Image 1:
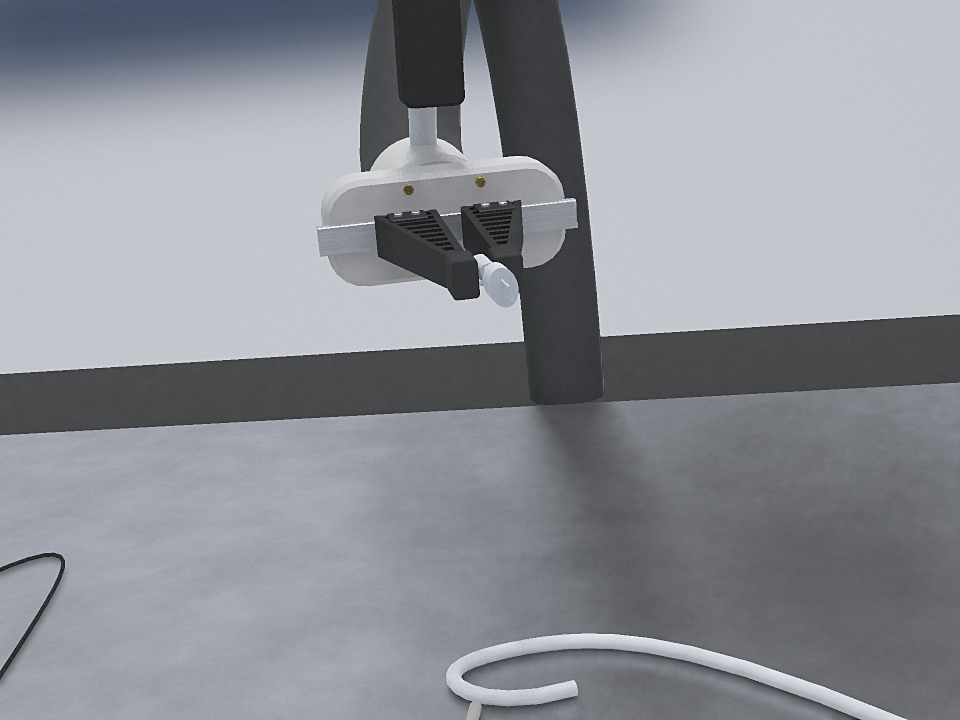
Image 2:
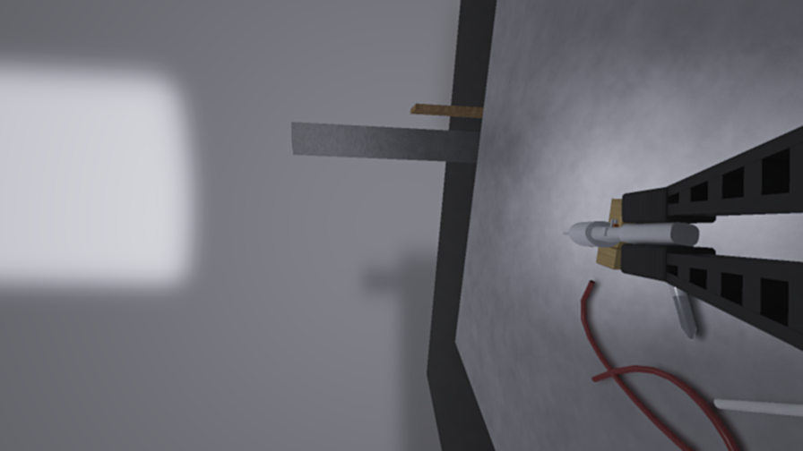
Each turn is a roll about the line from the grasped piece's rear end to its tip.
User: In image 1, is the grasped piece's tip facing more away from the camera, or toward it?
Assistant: toward

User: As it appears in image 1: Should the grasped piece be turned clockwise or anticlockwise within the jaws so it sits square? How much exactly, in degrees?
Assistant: clockwise, 10 degrees
